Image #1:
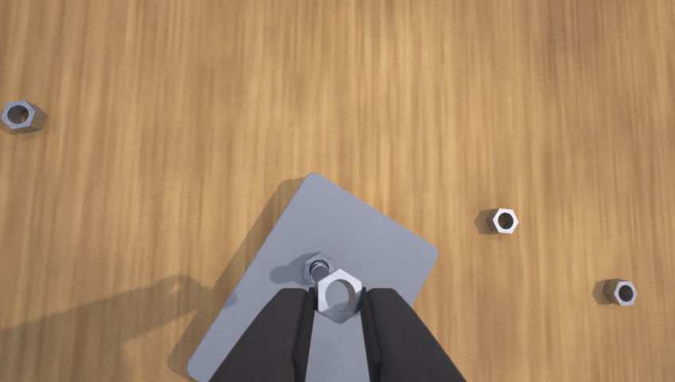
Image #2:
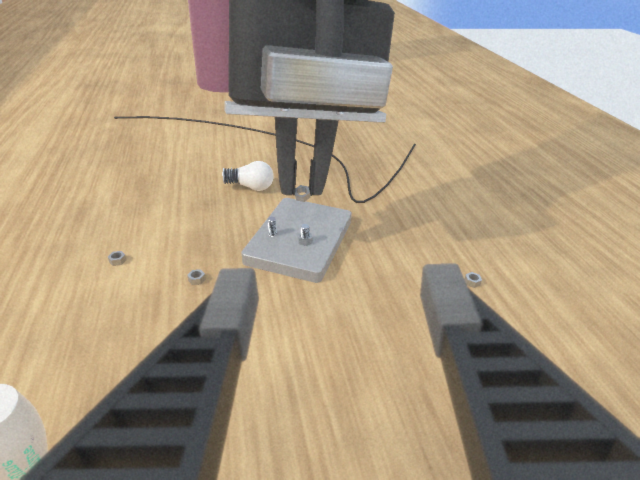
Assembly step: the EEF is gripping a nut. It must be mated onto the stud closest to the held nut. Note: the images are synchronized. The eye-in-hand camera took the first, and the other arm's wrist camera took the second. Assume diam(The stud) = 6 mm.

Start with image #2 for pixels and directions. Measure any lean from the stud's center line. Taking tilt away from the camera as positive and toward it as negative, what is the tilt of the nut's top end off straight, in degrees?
-17.3°
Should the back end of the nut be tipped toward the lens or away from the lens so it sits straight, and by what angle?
Away from the lens, 17.3°
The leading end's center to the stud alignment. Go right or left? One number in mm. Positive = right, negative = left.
2
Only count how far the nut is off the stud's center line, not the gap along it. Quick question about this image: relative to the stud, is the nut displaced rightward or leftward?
It's displaced leftward.
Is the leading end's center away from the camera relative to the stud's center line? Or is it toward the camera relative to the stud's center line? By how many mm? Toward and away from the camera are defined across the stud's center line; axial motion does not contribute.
0 mm
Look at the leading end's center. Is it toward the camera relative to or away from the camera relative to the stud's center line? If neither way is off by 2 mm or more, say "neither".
neither
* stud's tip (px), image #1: [320, 274]
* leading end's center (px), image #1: [334, 296]
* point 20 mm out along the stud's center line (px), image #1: [324, 291]
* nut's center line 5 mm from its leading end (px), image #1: [340, 295]
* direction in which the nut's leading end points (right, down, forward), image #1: [-0.27, 0.34, 0.90]
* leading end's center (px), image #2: [302, 196]
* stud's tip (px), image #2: [305, 226]
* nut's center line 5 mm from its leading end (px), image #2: [301, 191]
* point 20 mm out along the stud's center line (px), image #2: [305, 201]
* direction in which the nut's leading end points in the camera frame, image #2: [0.06, 0.59, 0.80]
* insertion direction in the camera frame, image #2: [-0.05, 0.81, 0.59]
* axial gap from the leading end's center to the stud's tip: 24 mm
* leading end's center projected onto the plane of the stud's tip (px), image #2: [302, 226]
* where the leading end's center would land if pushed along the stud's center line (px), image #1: [327, 274]
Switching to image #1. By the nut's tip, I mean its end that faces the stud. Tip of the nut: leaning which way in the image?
Left
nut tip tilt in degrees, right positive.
-9.9
